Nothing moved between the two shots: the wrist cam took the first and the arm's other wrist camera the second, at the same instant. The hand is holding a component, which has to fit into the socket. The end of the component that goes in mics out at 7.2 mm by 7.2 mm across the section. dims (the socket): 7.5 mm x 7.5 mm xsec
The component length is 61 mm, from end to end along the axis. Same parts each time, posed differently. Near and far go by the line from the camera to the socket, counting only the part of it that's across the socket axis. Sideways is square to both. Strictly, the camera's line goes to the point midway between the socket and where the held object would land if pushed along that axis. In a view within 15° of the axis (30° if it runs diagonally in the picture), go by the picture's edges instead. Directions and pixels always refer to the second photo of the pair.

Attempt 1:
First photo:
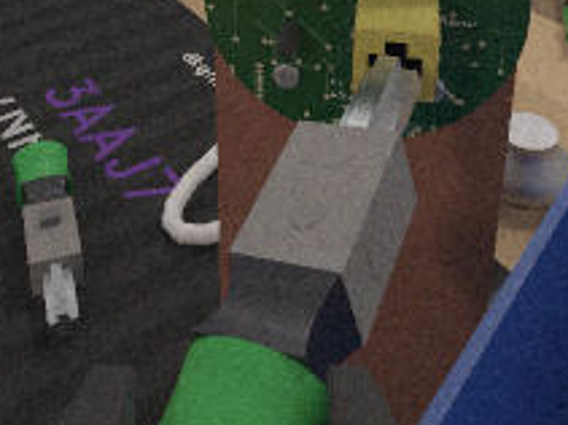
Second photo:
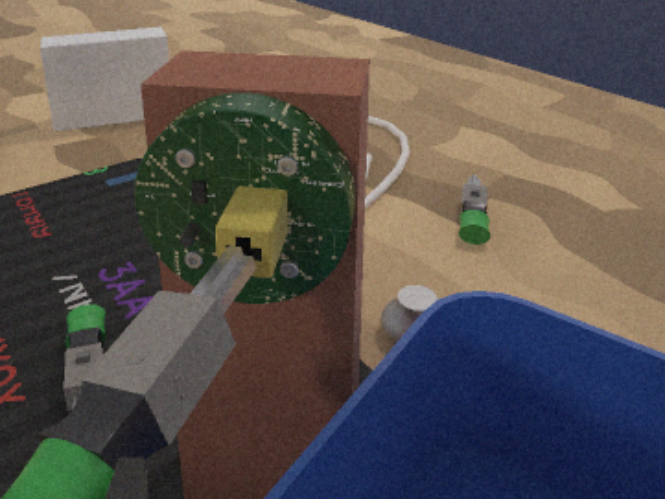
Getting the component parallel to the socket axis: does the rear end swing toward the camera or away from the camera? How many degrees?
Toward, 13°

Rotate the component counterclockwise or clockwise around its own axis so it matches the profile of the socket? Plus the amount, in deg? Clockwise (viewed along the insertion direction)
Clockwise, 14°
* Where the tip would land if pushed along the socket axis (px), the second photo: [243, 252]
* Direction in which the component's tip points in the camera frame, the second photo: [0.42, -0.46, 0.79]
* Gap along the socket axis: 3 mm

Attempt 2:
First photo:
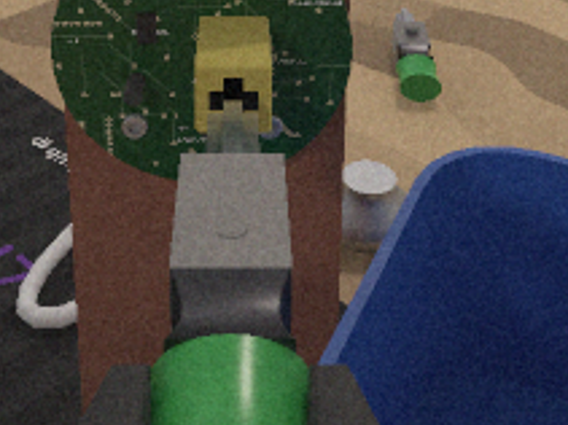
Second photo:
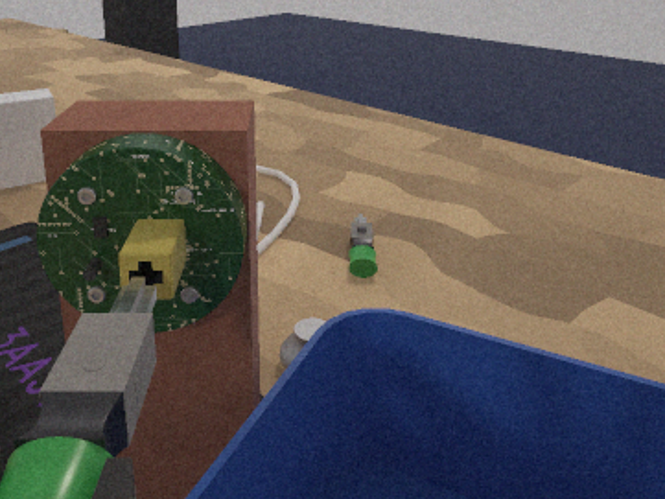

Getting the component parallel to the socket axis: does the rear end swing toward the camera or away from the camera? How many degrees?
0°

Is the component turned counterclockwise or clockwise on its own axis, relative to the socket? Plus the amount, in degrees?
0°
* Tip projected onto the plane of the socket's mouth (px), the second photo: [146, 276]
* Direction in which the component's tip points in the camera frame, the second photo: [0.00, -0.28, 0.96]
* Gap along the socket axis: 6 mm

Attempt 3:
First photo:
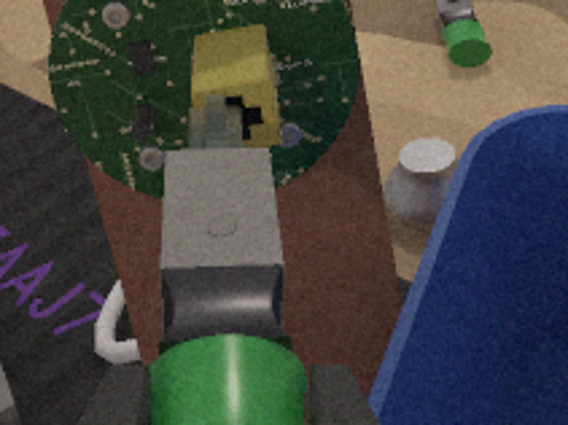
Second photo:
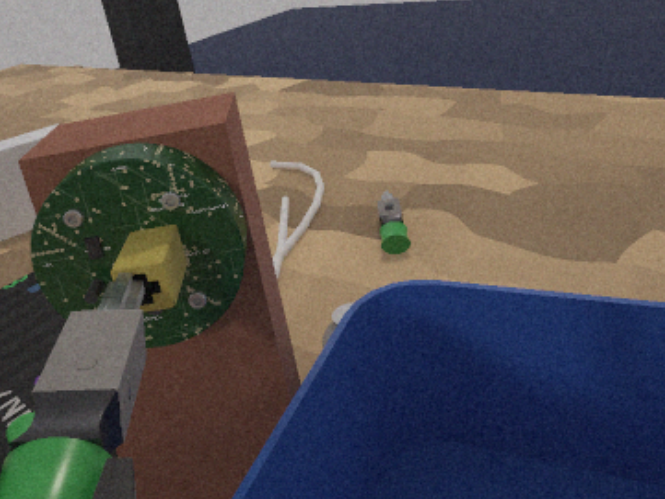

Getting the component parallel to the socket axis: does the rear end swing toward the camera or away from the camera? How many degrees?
0°

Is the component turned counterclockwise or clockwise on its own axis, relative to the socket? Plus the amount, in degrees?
Clockwise, 11°
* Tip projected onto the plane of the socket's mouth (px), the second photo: [127, 285]
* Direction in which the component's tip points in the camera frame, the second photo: [-0.05, -0.30, 0.95]
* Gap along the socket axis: 1 mm

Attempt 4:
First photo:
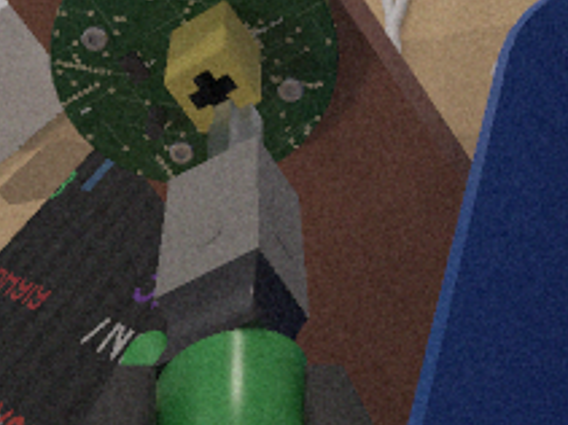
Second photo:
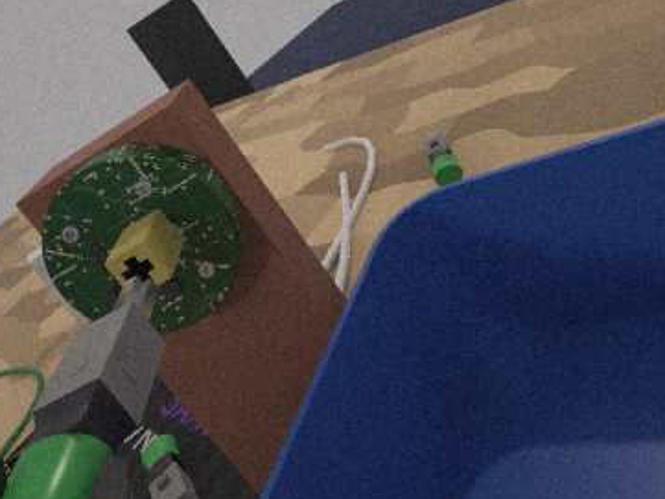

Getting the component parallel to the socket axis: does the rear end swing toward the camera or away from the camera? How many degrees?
0°

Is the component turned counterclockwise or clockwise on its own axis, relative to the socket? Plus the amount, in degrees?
Clockwise, 2°
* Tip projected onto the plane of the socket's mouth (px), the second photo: [153, 263]
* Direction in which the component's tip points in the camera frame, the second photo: [0.01, -0.28, 0.96]
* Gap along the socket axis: 11 mm
